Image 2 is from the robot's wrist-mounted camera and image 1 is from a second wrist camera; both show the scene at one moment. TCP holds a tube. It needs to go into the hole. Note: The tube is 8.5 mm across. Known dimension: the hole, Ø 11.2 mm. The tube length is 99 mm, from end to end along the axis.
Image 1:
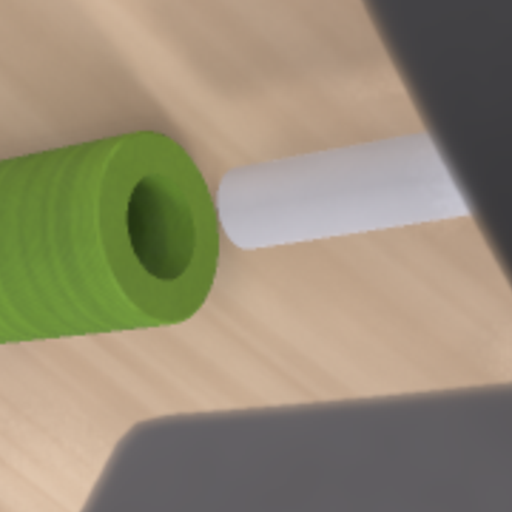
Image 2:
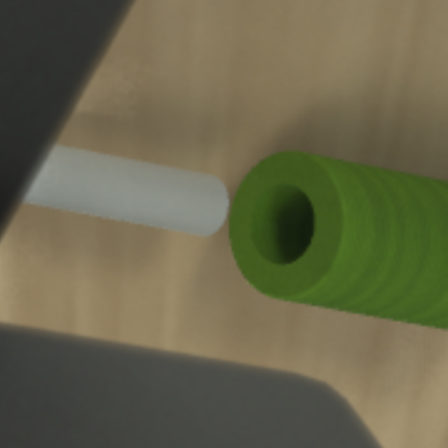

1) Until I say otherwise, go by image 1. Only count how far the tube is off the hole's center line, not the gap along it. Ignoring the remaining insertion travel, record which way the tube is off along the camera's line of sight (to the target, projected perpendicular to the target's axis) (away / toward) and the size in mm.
Away, 0.8 mm
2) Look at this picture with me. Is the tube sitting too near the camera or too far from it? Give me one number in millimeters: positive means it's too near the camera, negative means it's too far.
-0.8 mm
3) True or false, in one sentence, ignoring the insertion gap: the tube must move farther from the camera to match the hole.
False, it must not move farther from the camera.
